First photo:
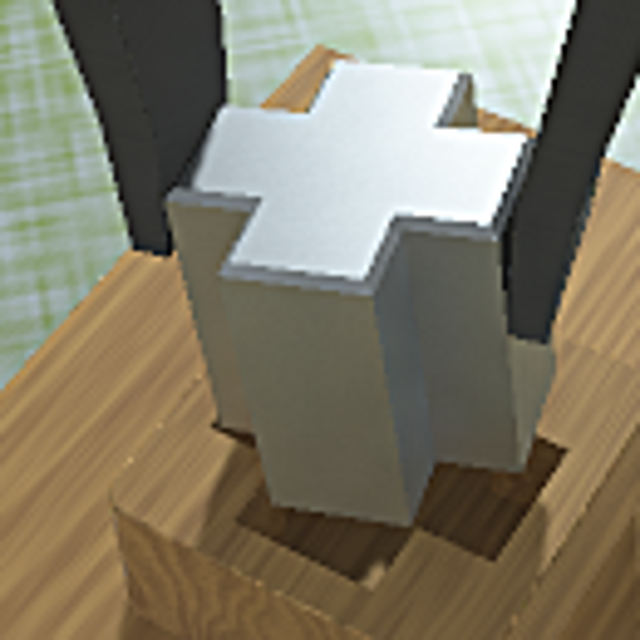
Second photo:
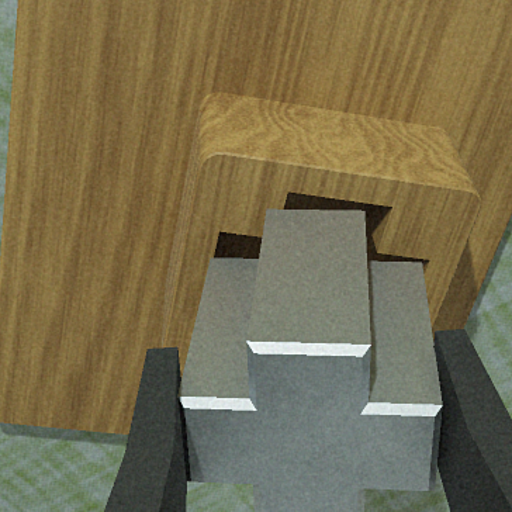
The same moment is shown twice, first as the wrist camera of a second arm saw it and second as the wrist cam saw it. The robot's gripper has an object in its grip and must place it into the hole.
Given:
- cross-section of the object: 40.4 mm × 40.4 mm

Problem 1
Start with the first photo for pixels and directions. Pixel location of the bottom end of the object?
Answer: [389, 405]
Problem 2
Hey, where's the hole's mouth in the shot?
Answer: [388, 438]
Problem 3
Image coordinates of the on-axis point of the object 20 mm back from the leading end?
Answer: [371, 293]
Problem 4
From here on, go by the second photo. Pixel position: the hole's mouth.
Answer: [314, 286]
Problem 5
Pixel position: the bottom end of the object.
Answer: [315, 295]
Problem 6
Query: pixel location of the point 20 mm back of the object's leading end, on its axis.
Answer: [312, 362]
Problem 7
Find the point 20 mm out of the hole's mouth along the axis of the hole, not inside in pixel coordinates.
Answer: [326, 355]
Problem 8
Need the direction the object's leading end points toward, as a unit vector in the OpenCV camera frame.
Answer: [0.07, -0.47, 0.88]
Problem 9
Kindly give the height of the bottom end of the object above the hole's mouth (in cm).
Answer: 0.47 cm
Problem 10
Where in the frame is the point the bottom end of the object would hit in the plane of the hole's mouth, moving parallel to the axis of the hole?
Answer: [312, 280]
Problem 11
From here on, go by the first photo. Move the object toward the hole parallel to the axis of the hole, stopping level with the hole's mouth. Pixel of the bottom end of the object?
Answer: [389, 428]
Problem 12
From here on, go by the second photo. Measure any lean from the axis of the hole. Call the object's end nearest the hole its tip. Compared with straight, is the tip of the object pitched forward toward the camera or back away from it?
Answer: The tip is pitched back away from the camera.
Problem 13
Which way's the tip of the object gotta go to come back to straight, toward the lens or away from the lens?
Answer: Toward
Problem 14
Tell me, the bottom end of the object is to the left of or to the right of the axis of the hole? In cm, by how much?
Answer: left, 0.01 cm
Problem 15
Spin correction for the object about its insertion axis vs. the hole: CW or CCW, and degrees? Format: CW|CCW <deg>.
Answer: CW 13
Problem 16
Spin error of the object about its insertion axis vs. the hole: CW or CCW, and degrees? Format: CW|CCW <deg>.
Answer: CCW 13
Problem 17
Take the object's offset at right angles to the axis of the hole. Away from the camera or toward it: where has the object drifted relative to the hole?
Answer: Toward it
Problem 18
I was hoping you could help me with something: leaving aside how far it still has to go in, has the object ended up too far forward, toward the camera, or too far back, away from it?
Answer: forward
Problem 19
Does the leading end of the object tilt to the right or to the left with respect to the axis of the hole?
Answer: right
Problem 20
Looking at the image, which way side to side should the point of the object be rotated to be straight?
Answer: Left
